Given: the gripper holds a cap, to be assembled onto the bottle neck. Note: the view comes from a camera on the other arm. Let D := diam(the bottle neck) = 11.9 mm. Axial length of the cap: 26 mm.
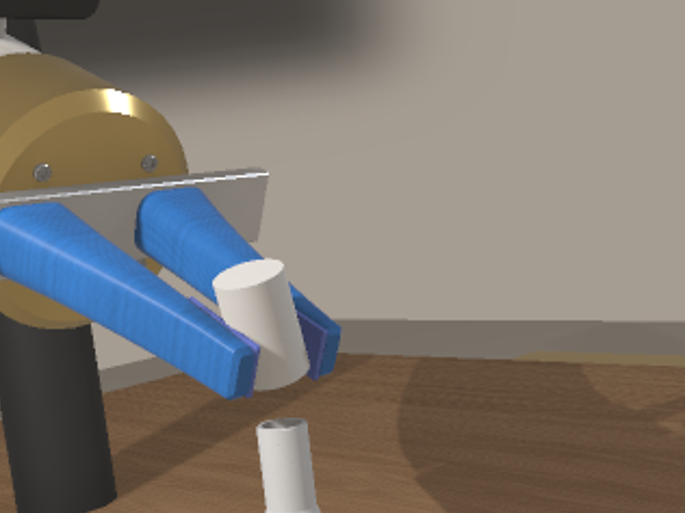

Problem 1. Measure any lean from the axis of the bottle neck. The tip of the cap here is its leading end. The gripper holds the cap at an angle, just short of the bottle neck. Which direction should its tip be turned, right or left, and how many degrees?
Left, 8 degrees

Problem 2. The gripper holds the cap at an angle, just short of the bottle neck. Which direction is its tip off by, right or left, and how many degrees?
Right, 8 degrees

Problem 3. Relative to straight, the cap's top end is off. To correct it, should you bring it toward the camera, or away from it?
away

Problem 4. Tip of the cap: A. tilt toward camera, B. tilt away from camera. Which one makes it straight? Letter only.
A

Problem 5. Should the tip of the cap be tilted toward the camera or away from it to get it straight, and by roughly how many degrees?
Toward the camera, 16°
